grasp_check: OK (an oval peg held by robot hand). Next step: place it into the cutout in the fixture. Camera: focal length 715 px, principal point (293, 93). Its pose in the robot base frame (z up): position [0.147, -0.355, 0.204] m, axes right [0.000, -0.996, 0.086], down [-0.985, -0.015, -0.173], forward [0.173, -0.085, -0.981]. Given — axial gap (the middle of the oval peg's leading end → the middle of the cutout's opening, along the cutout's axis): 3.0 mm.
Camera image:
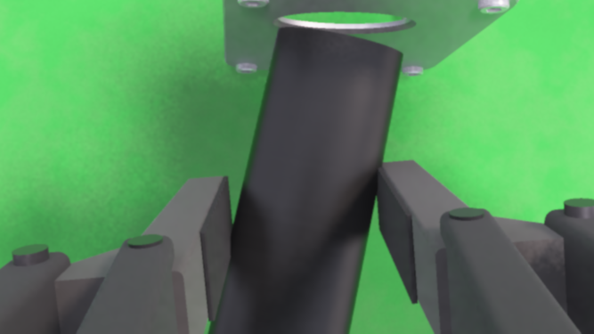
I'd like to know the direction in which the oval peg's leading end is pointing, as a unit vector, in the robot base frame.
[0.98, -0.21, 0.00]
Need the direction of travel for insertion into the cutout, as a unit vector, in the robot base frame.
[1.00, 0.00, 0.00]
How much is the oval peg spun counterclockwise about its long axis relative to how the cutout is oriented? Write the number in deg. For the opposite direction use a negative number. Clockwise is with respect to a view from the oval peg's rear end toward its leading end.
6
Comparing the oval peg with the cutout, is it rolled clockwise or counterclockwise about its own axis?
counterclockwise
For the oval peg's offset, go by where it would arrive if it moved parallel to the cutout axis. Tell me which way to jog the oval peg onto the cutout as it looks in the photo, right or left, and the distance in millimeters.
Right, 1 millimeter
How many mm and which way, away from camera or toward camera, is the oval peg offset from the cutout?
4 mm away from the camera.
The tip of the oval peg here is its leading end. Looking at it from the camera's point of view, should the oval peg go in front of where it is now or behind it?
front
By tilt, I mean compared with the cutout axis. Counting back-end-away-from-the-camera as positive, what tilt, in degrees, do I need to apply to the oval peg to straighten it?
2 degrees
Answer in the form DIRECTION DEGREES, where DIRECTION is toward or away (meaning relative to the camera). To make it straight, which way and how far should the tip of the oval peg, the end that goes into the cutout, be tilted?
toward 2
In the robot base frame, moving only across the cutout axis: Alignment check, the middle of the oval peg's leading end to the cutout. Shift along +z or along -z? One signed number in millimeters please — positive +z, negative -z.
4
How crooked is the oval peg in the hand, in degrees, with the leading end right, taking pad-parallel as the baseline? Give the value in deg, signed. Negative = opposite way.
17
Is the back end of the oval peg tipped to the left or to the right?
left
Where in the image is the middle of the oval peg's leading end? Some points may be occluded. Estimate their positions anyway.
(340, 42)
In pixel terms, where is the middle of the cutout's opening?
(344, 23)
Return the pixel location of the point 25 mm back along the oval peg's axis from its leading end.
(315, 160)
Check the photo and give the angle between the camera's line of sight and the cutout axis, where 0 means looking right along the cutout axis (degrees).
74
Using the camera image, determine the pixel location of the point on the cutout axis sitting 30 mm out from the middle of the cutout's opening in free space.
(346, 172)
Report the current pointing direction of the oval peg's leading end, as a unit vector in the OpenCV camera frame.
[0.21, -0.96, 0.19]
